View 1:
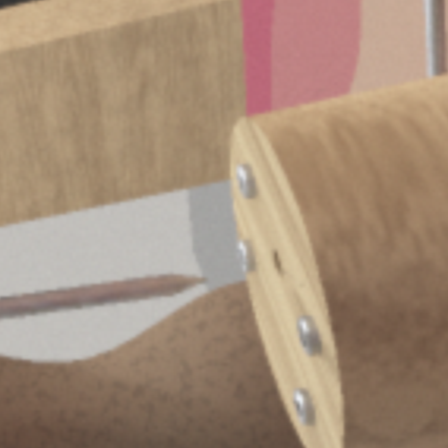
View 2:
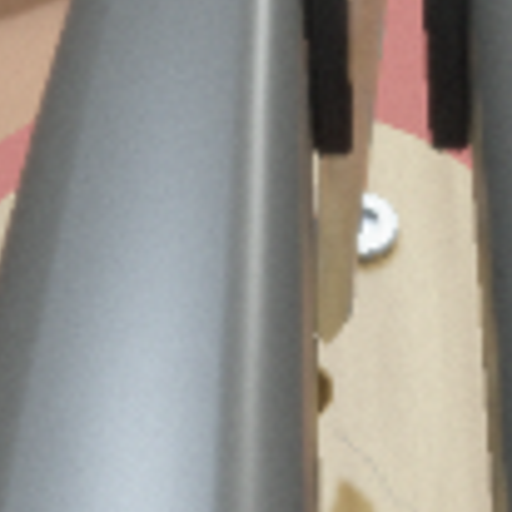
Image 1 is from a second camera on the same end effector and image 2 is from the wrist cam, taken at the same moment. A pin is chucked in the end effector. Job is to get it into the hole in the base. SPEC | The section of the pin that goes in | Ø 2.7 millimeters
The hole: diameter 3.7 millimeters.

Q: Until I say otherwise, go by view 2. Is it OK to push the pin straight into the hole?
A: Not yet. Swing the pin's rear end 5° to the left, pivoting on its leading end. Shift the pin 1.8 mm to the left and 1.6 mm away from the viewer. Then guide it straight in.
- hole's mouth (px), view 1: (277, 265)
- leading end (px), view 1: (206, 279)
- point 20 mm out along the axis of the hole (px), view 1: (110, 296)
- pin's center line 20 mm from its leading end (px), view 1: (39, 302)
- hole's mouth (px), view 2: (300, 390)
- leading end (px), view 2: (325, 343)
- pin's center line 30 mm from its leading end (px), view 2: (354, 61)
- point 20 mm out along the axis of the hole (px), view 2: (284, 222)
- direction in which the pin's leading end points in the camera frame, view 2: [-0.06, 0.69, 0.72]
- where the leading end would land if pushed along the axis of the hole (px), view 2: (330, 412)
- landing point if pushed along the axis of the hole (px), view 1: (281, 265)

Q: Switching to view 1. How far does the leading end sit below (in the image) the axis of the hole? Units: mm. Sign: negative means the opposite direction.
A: 0.1
